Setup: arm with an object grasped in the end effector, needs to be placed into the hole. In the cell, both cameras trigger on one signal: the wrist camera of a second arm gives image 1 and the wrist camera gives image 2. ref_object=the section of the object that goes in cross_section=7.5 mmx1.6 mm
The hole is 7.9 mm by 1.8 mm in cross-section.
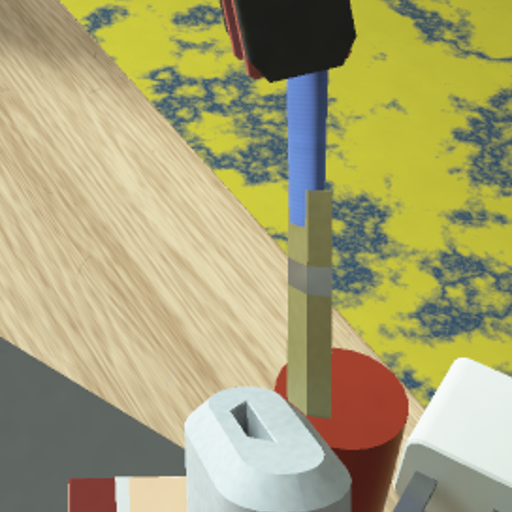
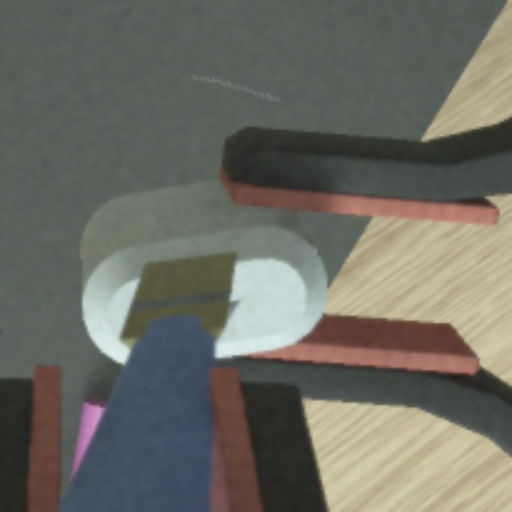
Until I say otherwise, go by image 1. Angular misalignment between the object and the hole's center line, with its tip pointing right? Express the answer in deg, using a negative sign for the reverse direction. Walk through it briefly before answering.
Tip at [305, 407]
20 mm back along its center line: [306, 164]
If it were straight, that would be at [305, 171]
The difference has a component of 2.1 px right
At about 12.71 px/mm, that's 2.1 / 12.71 = 0.2 mm
Its rear end leans asin(0.2 / 20) = 1° that way, so its tip points left
Answer: -1
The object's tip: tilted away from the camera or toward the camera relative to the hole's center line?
Toward
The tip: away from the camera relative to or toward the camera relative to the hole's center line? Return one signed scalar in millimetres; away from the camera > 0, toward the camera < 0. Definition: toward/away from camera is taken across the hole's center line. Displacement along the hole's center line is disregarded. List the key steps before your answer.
Image 1: tip at [305, 407], hole at [250, 421]
Image 2: tip at [192, 266], hole at [193, 317]
Let g be the gap along the axis, d the offset away from image 1's camera, and s the offset to the right in image 1
s ≈ 4.6 mm
In image 1 it looks 1.1 mm out along the axis: 0.9 g + 0.44 d - 0.01 s = 1.1
In image 2 it looks 0.8 mm across the axis (right is positive): -0.94 d + 0.35 s = 0.8
Solving: g = 0.9 mm, d = 0.9 mm
Answer: 0.9
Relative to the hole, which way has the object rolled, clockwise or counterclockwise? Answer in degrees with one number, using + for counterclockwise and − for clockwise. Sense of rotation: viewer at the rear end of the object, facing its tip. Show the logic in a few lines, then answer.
Across its tip, its midline runs from [296, 408] to [314, 406]
Matched to the hole, that would run from [296, 408] to [314, 406]
So it's rolled about 0°
Answer: 0
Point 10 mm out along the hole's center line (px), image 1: [248, 307]
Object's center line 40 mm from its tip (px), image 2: [140, 482]
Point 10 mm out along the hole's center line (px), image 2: [204, 366]
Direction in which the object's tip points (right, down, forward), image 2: [0.18, -0.10, 0.98]
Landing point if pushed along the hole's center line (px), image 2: [192, 262]
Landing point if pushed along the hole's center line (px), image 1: [305, 417]
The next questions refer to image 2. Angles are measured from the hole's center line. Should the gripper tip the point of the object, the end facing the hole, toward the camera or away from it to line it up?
Toward the camera
